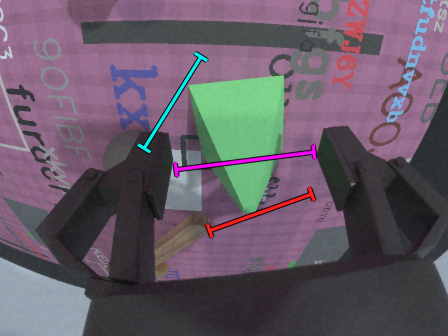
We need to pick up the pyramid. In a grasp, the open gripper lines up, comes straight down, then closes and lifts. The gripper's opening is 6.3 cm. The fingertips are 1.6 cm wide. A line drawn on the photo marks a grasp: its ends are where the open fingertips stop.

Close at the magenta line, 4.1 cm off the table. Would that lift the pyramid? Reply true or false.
true
